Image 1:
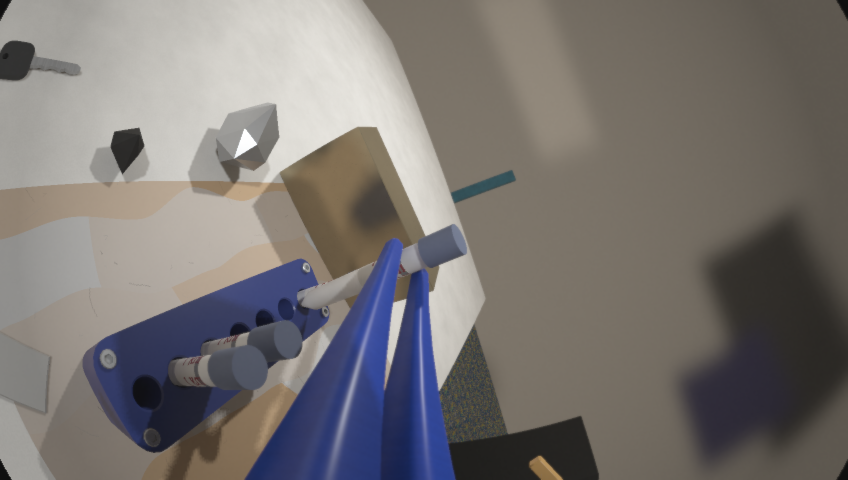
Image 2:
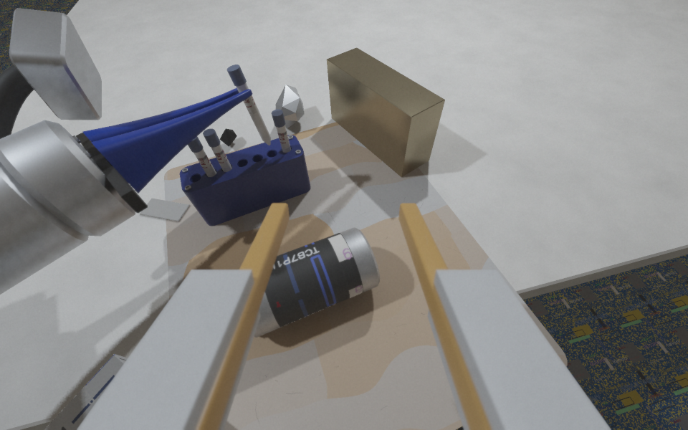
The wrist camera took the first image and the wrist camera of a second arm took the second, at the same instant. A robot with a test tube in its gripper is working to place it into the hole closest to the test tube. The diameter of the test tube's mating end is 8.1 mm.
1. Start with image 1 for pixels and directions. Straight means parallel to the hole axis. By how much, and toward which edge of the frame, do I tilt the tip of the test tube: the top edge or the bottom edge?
3° toward the top edge

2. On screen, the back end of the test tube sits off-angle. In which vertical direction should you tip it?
Down

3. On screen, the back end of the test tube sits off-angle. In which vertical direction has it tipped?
Up

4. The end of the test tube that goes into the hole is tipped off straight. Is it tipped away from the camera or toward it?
away

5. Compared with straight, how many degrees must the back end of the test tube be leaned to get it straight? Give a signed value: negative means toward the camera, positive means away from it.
+7°

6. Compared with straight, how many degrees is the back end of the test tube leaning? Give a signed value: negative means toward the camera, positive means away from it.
-7°
